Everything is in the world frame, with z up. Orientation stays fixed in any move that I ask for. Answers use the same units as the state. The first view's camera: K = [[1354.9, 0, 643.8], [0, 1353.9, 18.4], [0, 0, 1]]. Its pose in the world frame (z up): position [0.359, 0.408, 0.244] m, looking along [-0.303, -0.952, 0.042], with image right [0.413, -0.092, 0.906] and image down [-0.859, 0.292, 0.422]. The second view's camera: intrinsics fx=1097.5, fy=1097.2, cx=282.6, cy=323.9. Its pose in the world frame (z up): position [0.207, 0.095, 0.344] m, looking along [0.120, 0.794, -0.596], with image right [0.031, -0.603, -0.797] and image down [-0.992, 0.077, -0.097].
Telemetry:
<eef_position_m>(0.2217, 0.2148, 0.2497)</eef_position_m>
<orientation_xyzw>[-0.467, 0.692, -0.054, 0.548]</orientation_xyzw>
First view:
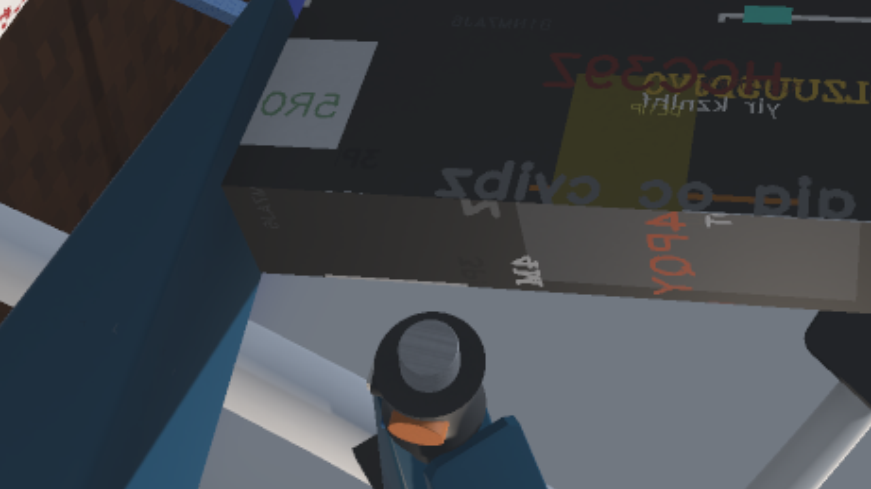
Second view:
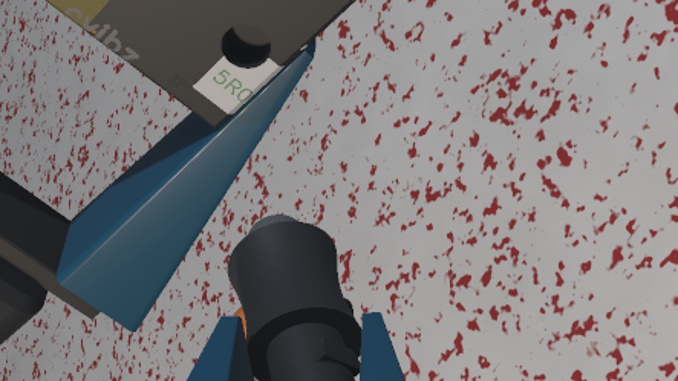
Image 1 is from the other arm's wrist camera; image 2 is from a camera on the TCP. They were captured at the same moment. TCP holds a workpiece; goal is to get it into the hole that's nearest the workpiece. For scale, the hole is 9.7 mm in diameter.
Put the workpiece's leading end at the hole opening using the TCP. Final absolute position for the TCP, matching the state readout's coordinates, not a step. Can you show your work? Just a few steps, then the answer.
Now at (0.2217, 0.2148, 0.2497)
Move by (0.0435, 0.0309, -0.0143)
x: 0.2217 + 0.0435 = 0.2652
y: 0.2148 + 0.0309 = 0.2457
z: 0.2497 - 0.0143 = 0.2354
So: (0.2652, 0.2457, 0.2354)
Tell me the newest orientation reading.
[-0.467, 0.692, -0.054, 0.548]
